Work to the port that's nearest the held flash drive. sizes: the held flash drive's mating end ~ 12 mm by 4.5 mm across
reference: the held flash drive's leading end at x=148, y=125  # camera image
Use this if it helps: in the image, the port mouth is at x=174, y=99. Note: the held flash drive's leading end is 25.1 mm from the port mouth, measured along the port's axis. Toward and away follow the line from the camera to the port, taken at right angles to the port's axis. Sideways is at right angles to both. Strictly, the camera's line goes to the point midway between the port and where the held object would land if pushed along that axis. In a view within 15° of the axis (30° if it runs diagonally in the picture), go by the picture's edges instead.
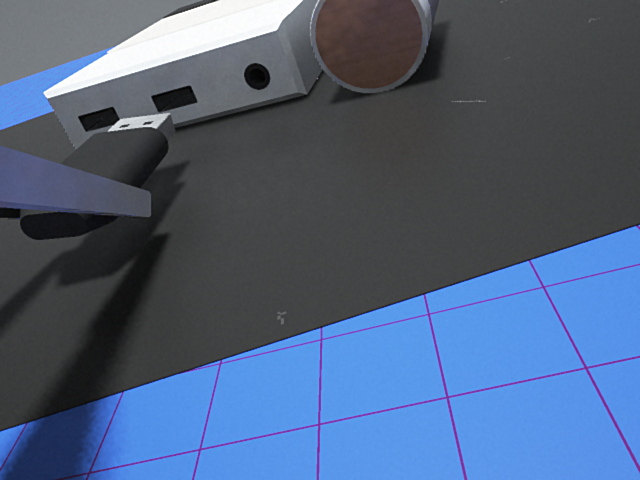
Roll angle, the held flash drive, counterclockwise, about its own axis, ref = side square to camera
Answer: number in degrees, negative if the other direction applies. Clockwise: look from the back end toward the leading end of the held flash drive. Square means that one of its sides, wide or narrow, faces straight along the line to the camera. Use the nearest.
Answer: -35
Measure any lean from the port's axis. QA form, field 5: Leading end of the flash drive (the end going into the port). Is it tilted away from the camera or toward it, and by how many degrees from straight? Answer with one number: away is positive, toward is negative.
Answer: 7°
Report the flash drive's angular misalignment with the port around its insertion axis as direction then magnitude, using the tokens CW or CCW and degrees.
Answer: CW 9
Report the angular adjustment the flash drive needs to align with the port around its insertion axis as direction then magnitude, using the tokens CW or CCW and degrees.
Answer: CCW 9
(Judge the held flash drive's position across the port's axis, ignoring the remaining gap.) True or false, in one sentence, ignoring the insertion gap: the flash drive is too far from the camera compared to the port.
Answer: False, it is not too far from the camera.
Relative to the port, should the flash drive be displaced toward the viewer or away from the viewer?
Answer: Away from the viewer
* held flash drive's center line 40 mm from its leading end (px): x=69, y=208
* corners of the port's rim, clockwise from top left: x=150, y=96, x=190, y=84, x=198, y=102, x=158, y=112
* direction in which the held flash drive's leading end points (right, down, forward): [0.08, -0.51, 0.85]
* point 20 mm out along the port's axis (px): x=140, y=129
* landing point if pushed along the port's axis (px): x=190, y=87
